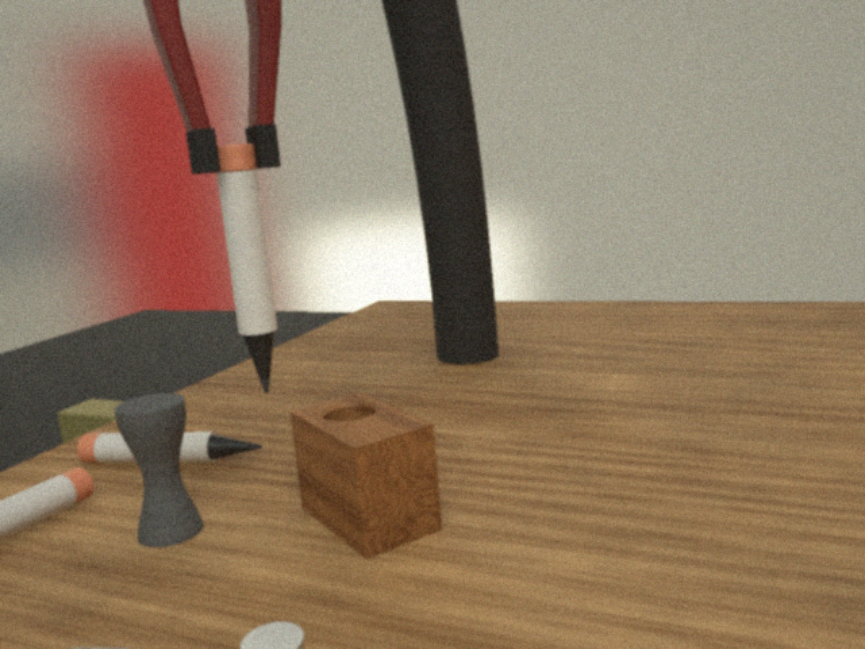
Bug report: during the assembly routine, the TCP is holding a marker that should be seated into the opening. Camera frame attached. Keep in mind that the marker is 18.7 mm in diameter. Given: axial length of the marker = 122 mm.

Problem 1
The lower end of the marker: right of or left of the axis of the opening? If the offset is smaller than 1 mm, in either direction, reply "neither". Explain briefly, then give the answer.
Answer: Lower end at (266, 393), opening at (349, 411)
Gap along the axis ≈ 13.6 mm
Pushed straight in, it lands at (270, 418)
Its miss has a component of 79.4 px left
Scale that way ≈ 2.0 px/mm
Offset = 79.4 / 2.0 = 39.7 mm
=> left
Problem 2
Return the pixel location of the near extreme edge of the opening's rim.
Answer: (351, 419)
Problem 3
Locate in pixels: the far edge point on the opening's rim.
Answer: (347, 403)
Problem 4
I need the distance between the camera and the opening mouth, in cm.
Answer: 40.5 cm
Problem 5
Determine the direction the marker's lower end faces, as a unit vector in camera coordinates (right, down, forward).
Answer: [0.08, 0.97, 0.22]
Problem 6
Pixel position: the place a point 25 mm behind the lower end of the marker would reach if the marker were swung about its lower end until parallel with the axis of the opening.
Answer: (260, 345)
